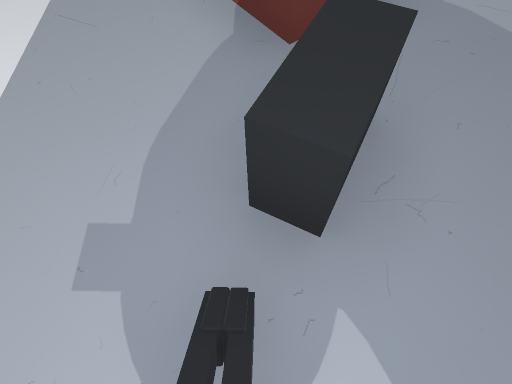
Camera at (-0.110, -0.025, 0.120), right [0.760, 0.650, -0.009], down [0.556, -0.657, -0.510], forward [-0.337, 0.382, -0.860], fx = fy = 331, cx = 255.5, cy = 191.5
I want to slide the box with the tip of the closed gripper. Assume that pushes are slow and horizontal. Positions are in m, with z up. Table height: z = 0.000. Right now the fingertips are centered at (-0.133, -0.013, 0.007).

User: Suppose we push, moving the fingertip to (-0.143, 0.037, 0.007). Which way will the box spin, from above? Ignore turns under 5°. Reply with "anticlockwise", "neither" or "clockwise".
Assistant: neither
